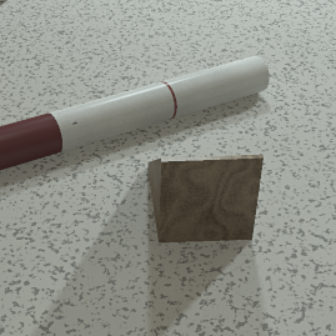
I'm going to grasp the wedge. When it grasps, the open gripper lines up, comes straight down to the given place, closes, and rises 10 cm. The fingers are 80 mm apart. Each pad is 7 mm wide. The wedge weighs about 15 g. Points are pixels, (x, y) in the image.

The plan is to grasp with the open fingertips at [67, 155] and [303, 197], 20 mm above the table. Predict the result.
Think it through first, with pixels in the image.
Way in: clear.
The fingers overlap it by 13 mm from their tips.
Width at the pads: 34 mm
Once gripped, the pads press on it about 10° from head-on.
Weight: about 15 g
Center of mass: [200, 185], 10 mm horizontally from the middle of where it's gripped
The pads can hold that.
Answer: It's held firmly, and lifts cleanly.
